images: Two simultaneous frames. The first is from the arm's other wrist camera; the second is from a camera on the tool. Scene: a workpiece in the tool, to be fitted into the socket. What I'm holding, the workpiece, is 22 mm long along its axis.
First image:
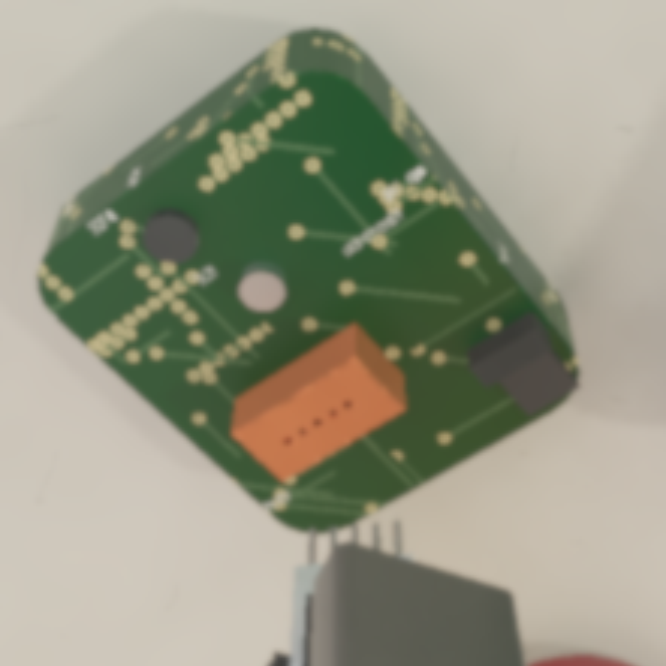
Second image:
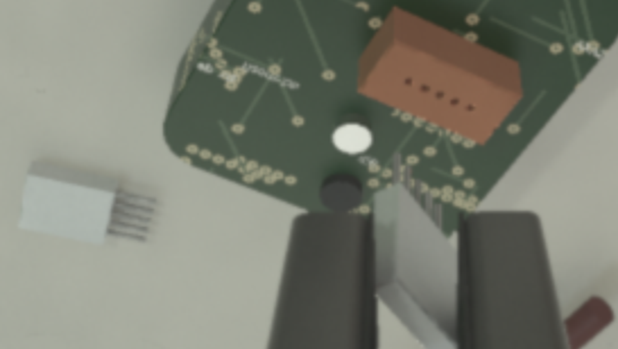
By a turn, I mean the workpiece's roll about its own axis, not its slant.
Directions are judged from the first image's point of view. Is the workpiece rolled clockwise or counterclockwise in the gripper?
counterclockwise

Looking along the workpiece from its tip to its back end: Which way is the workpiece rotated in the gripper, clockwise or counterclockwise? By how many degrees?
clockwise, 30°
